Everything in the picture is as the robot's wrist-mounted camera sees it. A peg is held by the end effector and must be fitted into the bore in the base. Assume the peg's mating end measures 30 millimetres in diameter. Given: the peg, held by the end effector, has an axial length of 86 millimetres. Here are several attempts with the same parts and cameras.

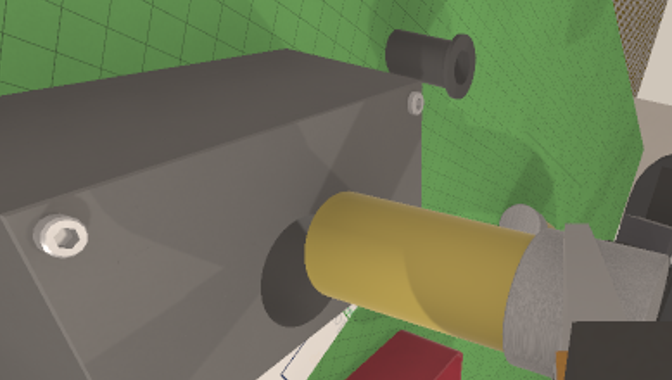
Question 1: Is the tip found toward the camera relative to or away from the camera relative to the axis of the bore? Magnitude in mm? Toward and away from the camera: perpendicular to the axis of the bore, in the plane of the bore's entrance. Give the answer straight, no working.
7.2 mm away
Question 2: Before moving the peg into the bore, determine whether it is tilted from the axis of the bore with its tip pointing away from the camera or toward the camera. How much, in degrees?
3.8 deg away
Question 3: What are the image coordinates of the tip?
(344, 245)

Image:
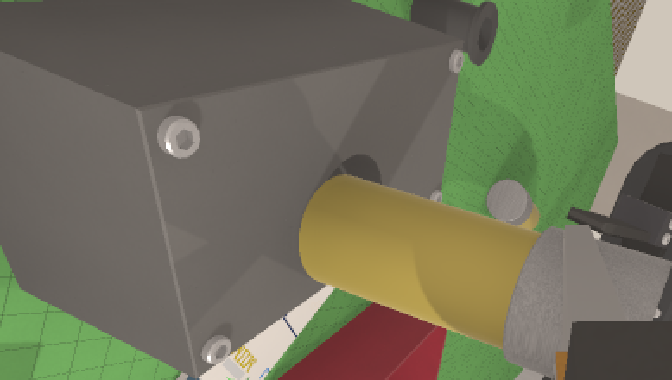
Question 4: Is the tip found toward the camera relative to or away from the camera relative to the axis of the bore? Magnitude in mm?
4.9 mm toward
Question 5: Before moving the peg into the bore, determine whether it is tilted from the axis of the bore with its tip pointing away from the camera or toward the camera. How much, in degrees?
5.2 deg away
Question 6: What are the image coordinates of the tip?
(338, 230)

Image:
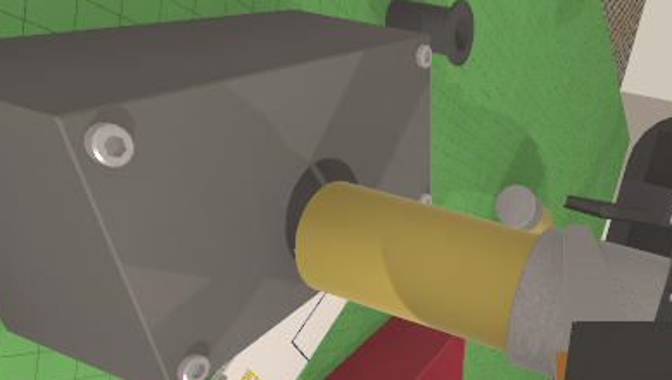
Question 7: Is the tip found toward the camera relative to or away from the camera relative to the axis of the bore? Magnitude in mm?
1.5 mm toward
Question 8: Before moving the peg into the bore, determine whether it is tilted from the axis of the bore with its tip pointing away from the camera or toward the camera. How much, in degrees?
0.0 deg
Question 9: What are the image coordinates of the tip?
(333, 236)

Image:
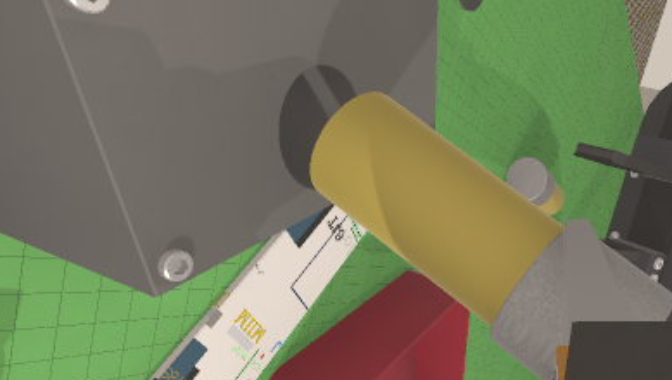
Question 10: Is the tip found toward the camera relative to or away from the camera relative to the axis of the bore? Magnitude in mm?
2.0 mm toward
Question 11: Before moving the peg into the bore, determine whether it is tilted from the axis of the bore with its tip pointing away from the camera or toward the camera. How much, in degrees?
2.2 deg toward
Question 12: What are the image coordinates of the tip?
(356, 147)

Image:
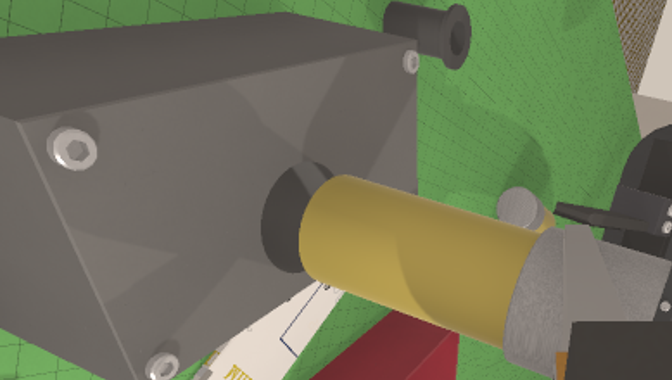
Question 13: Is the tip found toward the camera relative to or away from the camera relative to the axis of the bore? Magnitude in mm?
0.0 mm
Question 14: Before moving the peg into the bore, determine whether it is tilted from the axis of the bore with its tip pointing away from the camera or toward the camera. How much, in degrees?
0.0 deg
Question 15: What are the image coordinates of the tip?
(338, 230)

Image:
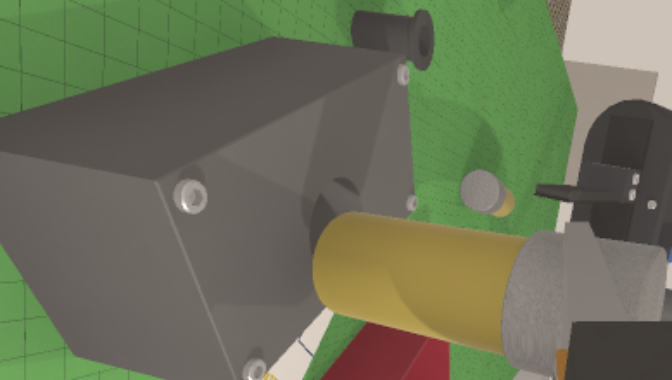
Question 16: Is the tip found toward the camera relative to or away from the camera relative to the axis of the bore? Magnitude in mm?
11.5 mm toward
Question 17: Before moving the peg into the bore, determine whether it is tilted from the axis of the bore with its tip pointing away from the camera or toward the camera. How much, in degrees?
13.8 deg away
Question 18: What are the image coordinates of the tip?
(352, 264)
